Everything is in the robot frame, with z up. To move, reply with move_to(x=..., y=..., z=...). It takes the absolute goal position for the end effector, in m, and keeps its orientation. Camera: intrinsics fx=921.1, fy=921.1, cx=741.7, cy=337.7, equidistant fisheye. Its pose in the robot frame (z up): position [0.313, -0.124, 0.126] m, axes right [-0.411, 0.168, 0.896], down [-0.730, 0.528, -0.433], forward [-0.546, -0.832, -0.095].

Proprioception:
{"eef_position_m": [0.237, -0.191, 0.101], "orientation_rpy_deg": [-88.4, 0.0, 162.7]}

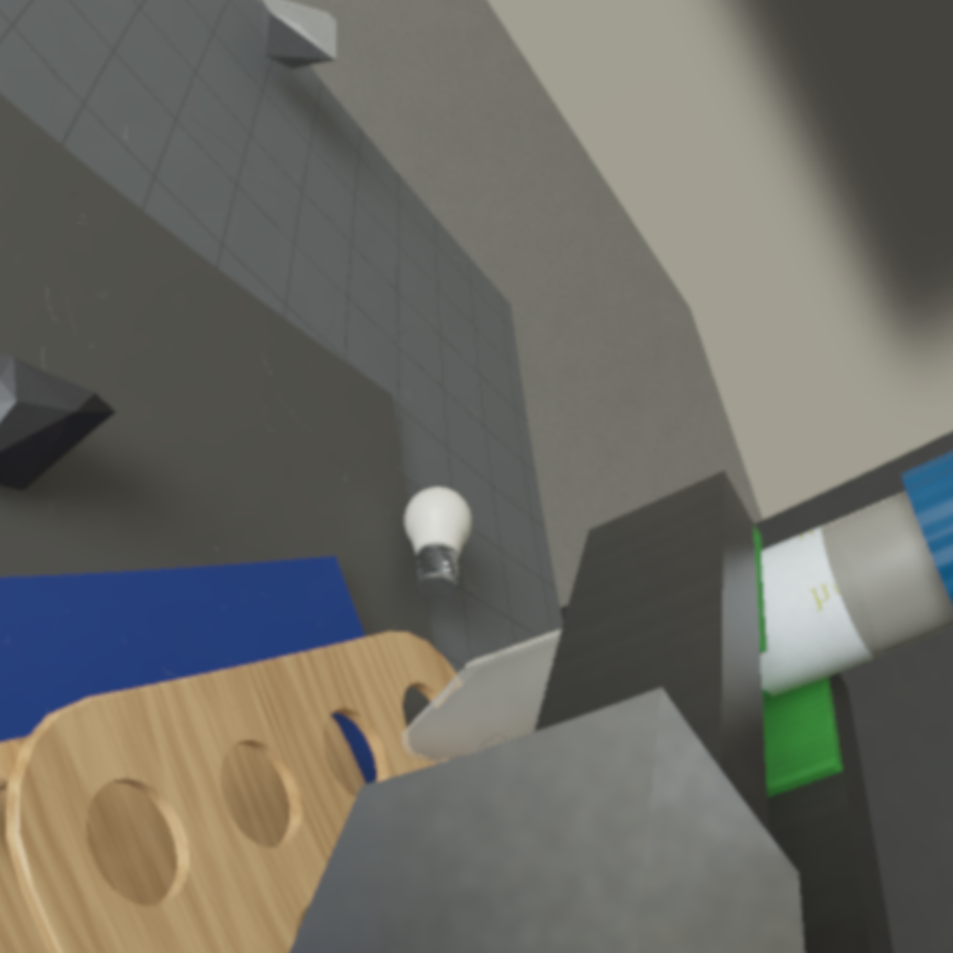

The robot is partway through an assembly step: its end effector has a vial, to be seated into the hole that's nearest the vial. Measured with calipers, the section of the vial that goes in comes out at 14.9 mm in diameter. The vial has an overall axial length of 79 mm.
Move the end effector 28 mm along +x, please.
move_to(x=0.265, y=-0.191, z=0.101)

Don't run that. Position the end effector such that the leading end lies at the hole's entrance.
move_to(x=0.236, y=-0.191, z=0.072)
